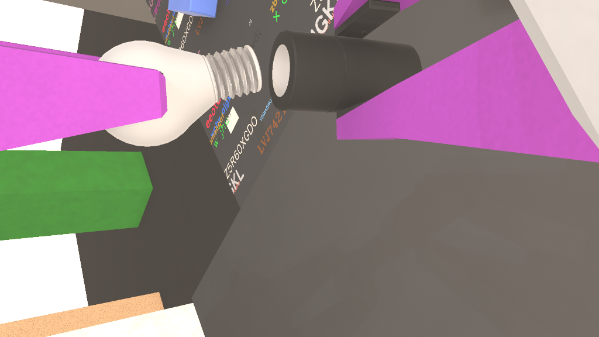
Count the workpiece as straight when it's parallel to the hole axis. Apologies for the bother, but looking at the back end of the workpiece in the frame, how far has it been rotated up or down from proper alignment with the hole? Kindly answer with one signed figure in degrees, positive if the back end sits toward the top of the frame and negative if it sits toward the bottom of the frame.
-17°

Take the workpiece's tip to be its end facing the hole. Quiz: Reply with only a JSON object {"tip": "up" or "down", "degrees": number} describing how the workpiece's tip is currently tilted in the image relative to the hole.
{"tip": "up", "degrees": 17}

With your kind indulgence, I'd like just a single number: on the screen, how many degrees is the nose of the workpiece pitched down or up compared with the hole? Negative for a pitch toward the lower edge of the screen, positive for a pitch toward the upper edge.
+17°
